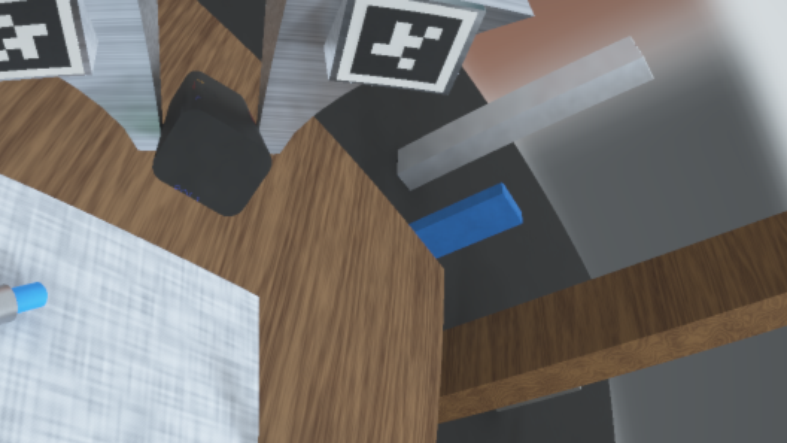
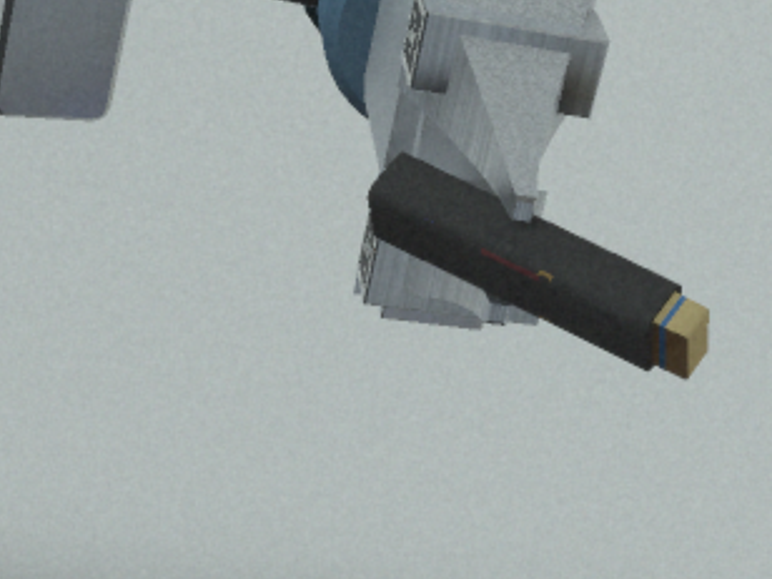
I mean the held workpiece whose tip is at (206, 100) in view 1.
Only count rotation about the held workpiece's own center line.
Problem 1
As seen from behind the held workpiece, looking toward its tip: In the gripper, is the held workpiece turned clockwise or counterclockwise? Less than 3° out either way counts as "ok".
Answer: Clockwise
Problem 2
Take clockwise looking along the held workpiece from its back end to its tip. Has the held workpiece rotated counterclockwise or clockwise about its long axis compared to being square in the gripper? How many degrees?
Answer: 30.3° clockwise
